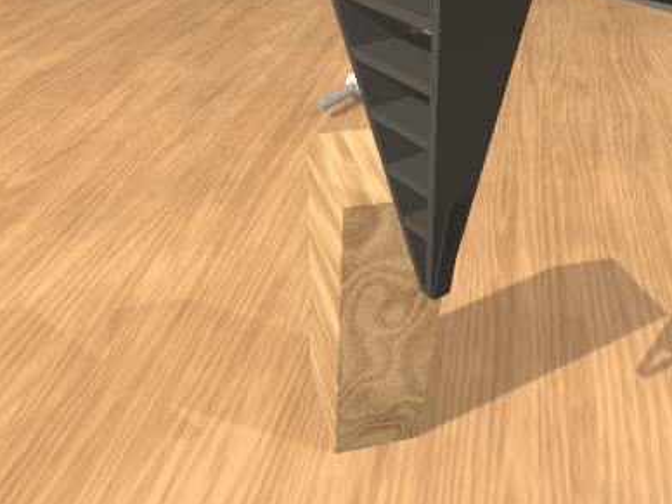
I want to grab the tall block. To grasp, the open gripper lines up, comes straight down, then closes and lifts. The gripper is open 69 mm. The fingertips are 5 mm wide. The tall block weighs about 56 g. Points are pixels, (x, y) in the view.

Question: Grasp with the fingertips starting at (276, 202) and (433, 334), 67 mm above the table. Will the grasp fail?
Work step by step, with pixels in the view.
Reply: Way in: clear.
The fingers overlap it by 25 mm from their tips.
Width at the pads: 37 mm
Once gripped, the pads press on it about 25° from head-on.
Weight: about 56 g
Center of mass: (368, 303), 11 mm horizontally from the middle of where it's gripped
The pads can hold that.
Answer: No.
